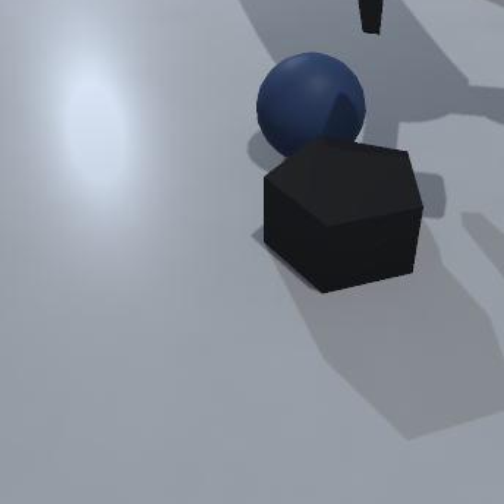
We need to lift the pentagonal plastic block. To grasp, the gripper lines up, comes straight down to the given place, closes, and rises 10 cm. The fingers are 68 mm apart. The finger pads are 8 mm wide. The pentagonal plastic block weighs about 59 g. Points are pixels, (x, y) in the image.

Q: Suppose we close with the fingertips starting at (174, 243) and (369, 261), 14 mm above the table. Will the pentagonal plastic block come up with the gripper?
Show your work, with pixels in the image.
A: Way in: a finger hits the pentagonal plastic block at (374, 216).
Answer: No.
